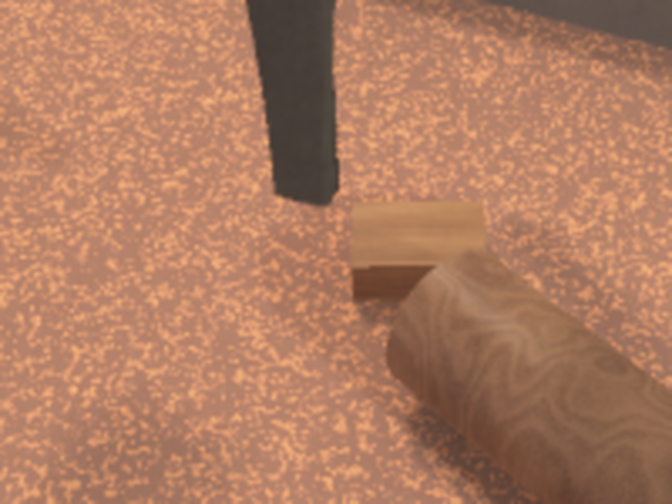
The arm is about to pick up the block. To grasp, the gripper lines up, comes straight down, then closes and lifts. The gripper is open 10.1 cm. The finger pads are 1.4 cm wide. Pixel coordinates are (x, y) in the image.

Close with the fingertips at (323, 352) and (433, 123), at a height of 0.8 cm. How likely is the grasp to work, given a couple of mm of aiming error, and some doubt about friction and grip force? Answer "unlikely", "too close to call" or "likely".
likely
